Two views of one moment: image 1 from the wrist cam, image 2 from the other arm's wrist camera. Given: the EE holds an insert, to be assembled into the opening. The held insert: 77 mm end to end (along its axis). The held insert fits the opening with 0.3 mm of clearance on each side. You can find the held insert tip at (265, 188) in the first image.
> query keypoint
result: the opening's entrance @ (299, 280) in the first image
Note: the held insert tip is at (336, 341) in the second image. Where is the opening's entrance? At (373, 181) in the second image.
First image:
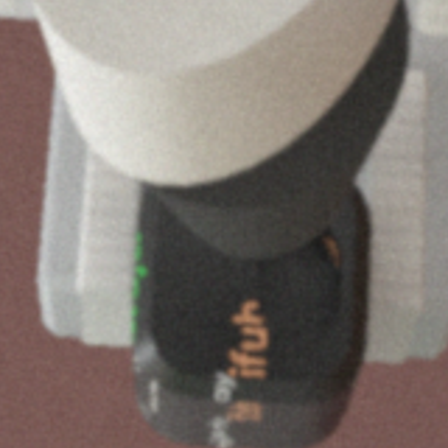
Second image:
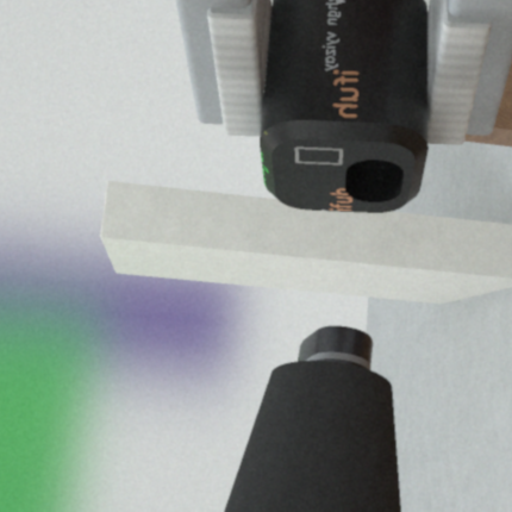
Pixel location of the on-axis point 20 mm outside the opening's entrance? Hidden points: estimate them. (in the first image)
(309, 230)
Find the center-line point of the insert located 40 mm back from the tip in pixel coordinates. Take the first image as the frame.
(246, 34)
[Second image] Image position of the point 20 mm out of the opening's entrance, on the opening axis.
(371, 293)
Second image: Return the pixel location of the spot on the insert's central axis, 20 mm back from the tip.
(319, 473)
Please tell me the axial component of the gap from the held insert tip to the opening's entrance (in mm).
29 mm
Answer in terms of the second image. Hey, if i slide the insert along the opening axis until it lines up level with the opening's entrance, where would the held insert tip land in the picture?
(343, 176)
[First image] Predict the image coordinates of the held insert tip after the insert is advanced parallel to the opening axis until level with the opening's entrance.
(254, 264)
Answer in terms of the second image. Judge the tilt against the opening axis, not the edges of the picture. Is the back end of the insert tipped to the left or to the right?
left
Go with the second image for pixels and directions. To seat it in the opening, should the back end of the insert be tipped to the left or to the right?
right
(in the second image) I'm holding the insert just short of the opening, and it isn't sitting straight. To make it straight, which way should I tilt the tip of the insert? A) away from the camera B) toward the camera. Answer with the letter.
B
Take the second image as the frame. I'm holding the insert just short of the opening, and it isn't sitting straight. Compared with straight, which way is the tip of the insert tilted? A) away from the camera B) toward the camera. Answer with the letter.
A
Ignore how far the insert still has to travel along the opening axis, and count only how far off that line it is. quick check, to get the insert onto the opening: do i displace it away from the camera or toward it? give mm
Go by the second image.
away from the camera, 2 mm
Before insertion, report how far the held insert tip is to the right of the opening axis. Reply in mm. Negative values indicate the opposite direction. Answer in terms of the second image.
-5
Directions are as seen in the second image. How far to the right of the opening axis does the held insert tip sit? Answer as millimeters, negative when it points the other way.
-5
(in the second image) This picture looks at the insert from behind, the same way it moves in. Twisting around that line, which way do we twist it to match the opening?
Counterclockwise.
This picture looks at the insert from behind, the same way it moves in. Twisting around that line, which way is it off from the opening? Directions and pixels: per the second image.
Clockwise.
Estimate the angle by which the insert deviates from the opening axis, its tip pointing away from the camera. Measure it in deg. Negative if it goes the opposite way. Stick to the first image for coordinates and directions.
-0.9
